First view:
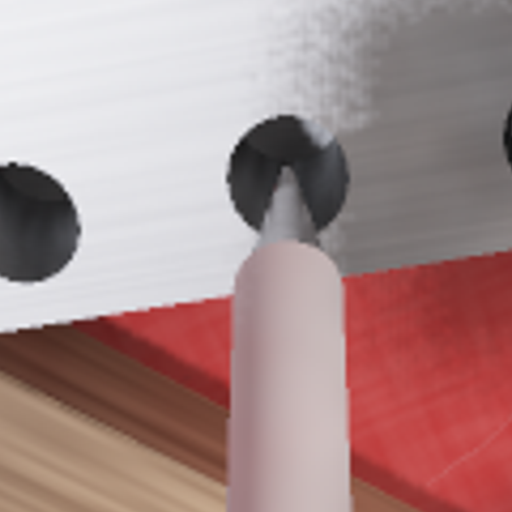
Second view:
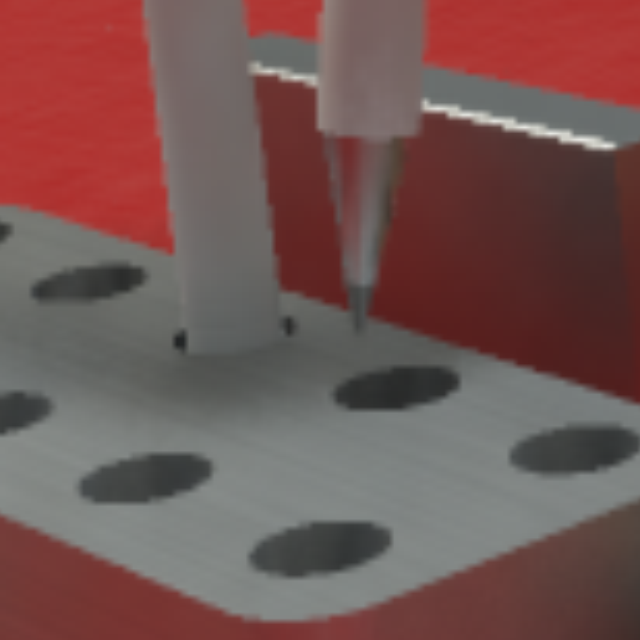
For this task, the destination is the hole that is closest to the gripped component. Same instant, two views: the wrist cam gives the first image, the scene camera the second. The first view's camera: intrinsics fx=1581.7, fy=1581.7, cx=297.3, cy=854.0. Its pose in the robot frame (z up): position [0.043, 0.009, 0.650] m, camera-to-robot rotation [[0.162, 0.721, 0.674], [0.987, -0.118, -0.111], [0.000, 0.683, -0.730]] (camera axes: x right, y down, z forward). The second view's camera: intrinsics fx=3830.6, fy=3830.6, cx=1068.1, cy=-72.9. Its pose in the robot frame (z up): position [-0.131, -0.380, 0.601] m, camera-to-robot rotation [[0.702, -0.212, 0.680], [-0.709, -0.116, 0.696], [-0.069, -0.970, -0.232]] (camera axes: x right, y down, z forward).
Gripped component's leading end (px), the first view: [287, 170]
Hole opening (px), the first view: [287, 179]
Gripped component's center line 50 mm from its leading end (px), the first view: [288, 433]
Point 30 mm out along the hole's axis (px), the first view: [286, 277]
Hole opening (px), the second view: [396, 388]
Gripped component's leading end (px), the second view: [358, 331]
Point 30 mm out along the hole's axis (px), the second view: [369, 152]
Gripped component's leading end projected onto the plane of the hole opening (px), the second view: [366, 396]
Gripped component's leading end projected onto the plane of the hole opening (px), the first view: [287, 146]
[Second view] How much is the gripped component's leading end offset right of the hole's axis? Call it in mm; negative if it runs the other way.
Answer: -3.8
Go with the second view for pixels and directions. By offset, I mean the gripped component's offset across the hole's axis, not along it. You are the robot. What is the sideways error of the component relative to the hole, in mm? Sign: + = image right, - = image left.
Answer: -3.8 mm
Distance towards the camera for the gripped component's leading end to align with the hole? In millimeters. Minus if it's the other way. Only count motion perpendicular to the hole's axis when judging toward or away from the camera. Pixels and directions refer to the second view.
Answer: -1.6
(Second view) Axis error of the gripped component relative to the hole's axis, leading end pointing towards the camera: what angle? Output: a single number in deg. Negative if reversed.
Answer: 4
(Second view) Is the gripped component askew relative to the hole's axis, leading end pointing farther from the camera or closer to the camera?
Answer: Closer
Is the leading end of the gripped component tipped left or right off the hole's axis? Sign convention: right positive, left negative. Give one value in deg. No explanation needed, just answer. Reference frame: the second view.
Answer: -9
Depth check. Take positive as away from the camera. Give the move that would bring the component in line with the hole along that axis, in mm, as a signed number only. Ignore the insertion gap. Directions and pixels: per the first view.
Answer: +4.1
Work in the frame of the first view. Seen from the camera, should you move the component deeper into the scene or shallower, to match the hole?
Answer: Deeper
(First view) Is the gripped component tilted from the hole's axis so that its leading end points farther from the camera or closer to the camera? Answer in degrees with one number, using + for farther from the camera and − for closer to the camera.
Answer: -10
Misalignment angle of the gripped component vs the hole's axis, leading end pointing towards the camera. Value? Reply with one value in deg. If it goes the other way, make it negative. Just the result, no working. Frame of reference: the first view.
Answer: 10
